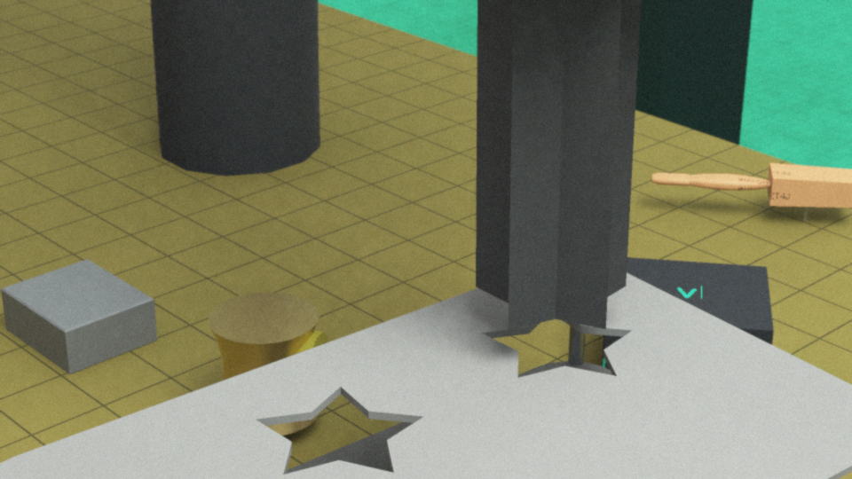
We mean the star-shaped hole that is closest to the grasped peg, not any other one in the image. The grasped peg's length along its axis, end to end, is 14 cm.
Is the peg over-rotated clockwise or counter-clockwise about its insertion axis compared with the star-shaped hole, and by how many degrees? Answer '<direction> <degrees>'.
clockwise 2

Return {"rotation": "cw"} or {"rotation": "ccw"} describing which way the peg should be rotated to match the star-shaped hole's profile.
{"rotation": "ccw"}

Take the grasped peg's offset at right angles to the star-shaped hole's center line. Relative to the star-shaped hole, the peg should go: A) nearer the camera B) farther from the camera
A

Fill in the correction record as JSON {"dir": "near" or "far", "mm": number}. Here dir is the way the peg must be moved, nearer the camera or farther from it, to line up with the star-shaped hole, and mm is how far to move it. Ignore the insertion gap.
{"dir": "near", "mm": 2.5}

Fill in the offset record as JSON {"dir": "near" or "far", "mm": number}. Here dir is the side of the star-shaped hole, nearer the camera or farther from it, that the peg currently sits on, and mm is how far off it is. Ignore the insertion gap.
{"dir": "far", "mm": 2.5}

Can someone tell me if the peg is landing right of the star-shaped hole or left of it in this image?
It's landing left of it.

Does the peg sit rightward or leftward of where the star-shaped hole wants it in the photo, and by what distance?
Leftward, 2.5 mm

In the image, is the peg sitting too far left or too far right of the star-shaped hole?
Left
